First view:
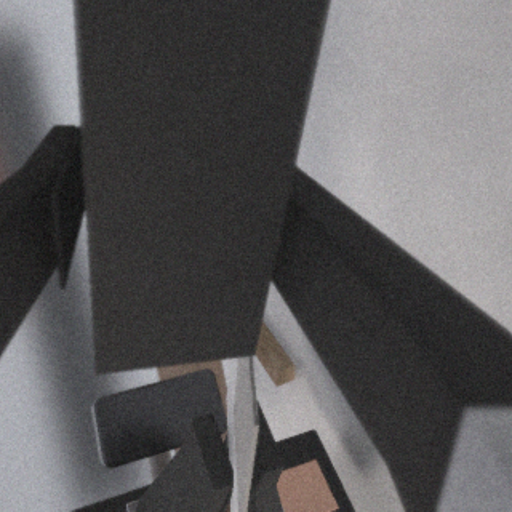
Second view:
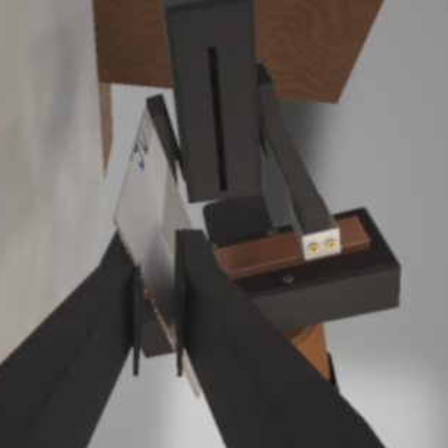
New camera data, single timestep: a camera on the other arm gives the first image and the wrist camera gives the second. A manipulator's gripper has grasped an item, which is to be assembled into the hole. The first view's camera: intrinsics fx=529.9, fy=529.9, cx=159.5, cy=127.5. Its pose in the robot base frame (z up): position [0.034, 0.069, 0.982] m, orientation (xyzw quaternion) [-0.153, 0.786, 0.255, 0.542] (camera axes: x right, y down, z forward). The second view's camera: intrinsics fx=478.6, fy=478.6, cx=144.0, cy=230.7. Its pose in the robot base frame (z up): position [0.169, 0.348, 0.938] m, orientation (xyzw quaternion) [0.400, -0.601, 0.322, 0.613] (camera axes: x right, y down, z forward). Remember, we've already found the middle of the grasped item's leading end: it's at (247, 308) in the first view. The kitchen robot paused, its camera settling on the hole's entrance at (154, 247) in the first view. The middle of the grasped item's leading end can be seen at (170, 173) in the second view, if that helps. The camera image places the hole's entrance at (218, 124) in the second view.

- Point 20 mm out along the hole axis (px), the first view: (152, 301)
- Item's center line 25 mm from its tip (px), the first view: (241, 370)
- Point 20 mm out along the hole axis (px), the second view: (225, 140)
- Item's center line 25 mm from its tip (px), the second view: (168, 202)
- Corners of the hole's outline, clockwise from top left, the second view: (207, 47), (216, 46), (227, 190), (220, 191)
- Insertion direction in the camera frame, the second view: [0.01, -0.48, 0.88]
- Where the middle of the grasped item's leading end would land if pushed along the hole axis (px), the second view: (170, 165)
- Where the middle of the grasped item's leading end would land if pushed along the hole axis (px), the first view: (251, 284)
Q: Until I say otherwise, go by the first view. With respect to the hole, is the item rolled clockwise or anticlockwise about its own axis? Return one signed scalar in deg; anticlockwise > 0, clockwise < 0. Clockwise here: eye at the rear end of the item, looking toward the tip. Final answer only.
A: 13
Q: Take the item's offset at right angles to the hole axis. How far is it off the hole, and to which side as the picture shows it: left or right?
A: 24 mm to the right
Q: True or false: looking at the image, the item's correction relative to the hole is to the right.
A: False
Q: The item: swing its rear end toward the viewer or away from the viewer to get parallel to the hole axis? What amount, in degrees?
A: 1° toward
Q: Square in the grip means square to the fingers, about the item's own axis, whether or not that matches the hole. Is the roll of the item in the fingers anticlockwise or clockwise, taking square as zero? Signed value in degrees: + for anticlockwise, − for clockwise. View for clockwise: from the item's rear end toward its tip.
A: 21
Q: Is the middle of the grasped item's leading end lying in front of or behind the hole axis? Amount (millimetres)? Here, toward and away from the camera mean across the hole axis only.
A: 7 mm in front
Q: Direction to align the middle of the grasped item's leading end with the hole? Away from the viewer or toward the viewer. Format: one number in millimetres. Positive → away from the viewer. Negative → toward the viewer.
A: 7
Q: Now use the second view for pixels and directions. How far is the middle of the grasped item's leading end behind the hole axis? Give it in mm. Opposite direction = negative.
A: 12
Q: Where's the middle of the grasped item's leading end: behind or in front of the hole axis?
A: Behind
